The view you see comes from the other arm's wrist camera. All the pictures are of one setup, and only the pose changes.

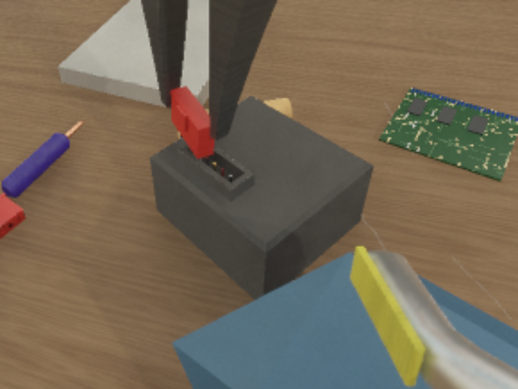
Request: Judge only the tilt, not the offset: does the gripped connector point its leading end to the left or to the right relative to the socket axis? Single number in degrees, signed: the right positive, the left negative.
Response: -3.0
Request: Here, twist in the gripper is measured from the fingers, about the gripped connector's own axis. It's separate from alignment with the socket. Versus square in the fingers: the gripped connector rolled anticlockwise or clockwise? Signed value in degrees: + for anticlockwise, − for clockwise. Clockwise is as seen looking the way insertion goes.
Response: -15.8
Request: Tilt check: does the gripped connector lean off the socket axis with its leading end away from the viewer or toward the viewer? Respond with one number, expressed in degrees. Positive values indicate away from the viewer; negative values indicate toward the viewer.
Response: 1.3
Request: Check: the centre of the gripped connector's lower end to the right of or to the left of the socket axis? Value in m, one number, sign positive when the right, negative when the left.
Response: -0.0084
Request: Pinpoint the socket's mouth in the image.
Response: (214, 160)
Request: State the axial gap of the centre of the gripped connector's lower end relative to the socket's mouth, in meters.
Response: 0.0023

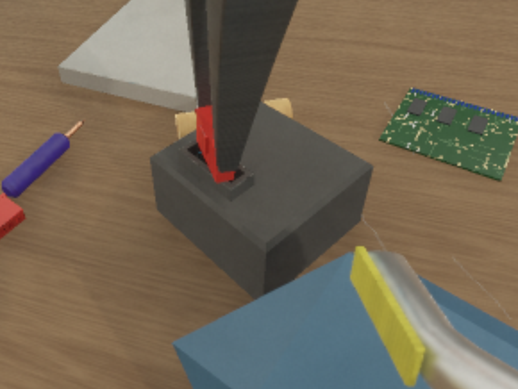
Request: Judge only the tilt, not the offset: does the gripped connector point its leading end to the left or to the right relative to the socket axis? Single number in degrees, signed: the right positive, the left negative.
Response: -2.5
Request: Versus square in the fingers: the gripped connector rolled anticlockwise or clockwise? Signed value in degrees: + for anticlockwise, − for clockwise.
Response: 5.3
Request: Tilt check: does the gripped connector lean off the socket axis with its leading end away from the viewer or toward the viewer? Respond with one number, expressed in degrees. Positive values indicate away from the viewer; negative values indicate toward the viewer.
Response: 1.2
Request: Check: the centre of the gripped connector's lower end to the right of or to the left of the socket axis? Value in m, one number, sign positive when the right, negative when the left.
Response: -0.0002
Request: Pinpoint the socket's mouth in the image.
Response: (214, 160)
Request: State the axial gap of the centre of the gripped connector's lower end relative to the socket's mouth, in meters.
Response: 0.0009

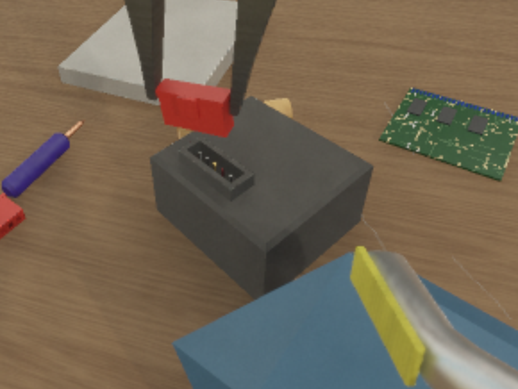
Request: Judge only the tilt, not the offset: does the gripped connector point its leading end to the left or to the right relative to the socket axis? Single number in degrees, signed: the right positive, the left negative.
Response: 5.8
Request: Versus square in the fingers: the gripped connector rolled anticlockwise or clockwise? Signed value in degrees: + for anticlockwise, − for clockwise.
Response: -10.0
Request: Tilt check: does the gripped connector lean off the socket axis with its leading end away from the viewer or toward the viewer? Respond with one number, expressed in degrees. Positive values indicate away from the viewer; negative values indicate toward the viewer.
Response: -0.2
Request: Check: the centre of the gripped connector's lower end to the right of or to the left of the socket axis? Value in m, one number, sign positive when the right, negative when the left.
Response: -0.0053
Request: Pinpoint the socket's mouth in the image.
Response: (214, 160)
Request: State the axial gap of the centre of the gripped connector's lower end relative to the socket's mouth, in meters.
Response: 0.0199

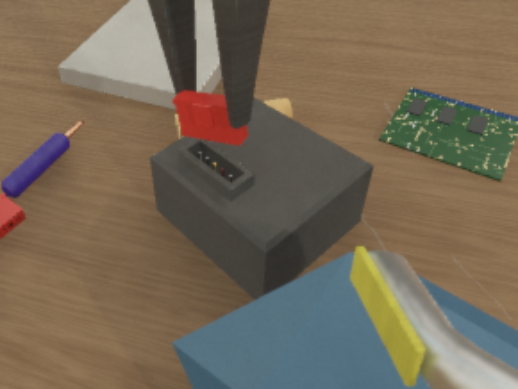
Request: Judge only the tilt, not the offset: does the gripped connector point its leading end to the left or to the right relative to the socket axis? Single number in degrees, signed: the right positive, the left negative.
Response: 7.4
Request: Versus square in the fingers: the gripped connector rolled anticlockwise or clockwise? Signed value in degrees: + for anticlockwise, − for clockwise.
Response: 18.5
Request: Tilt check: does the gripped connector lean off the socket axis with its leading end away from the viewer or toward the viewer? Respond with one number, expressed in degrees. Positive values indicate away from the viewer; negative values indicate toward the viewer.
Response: -9.6
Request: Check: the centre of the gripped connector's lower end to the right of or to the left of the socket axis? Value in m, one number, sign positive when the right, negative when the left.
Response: 0.0001
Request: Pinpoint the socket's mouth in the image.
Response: (214, 160)
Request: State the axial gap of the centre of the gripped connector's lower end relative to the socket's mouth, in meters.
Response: 0.0125
